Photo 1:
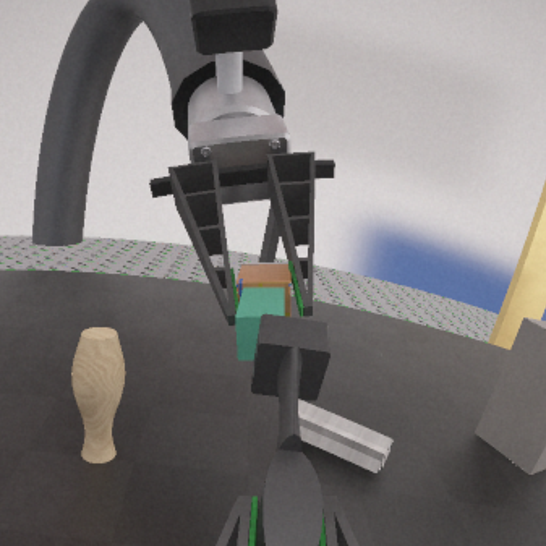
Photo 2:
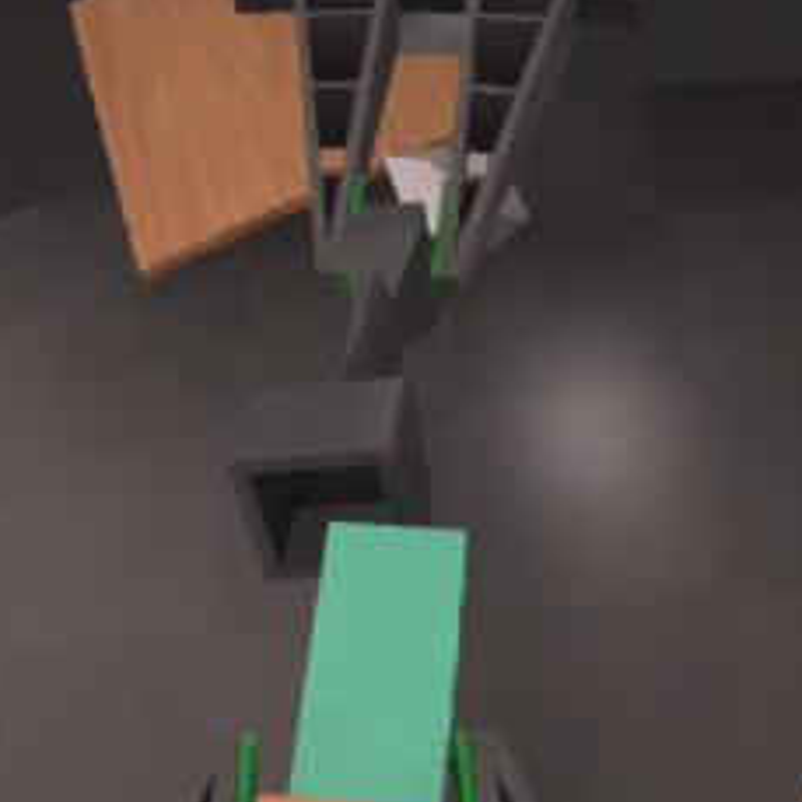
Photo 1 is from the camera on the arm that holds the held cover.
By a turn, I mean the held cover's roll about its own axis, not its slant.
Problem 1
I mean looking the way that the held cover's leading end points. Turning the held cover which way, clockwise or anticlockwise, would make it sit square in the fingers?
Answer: Anticlockwise
